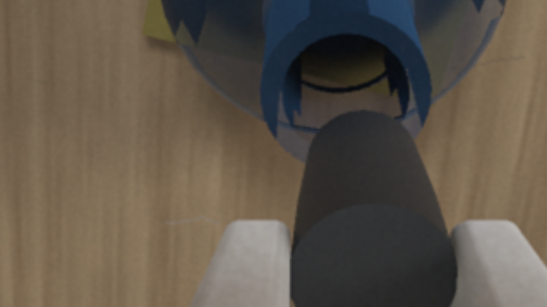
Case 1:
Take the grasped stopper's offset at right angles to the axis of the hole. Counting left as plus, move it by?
1.0 mm
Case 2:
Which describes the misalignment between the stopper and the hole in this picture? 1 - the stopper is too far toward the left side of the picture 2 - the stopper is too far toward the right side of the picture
2
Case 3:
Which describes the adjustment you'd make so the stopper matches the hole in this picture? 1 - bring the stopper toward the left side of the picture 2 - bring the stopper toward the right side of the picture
1
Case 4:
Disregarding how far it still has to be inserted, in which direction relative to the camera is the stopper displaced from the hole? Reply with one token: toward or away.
away
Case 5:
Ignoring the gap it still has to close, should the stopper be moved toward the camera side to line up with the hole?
Yes
